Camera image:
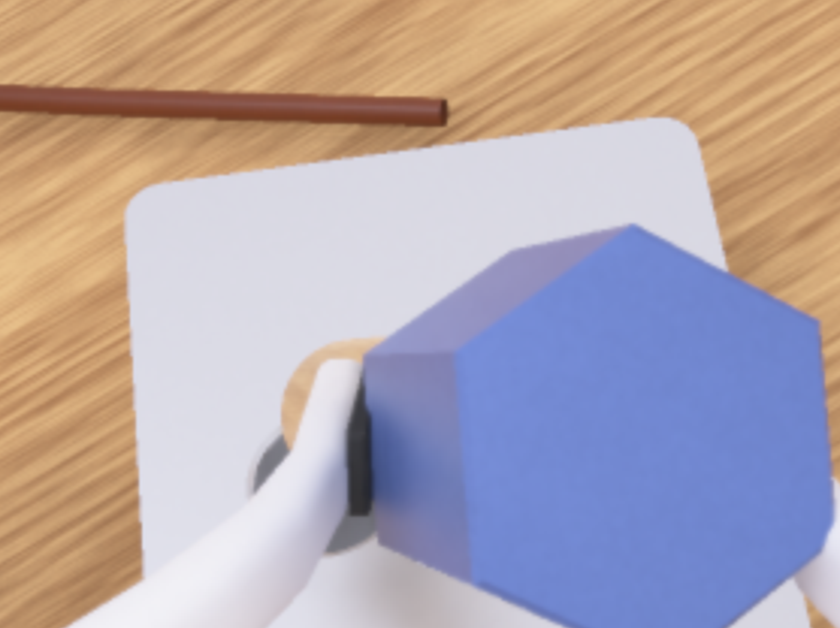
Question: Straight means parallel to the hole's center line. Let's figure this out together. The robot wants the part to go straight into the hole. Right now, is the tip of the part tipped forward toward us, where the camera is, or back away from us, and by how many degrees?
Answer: Back away from us, 29 degrees.
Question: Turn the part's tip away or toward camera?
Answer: toward
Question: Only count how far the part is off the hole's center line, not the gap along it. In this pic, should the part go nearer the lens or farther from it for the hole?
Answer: Farther
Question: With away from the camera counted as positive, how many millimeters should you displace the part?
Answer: 3.4 mm
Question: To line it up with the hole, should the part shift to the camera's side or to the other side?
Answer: the other side
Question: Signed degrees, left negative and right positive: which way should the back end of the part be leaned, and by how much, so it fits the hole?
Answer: -10°
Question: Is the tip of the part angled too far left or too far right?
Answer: Too far left
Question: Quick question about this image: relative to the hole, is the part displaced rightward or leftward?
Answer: It's displaced rightward.
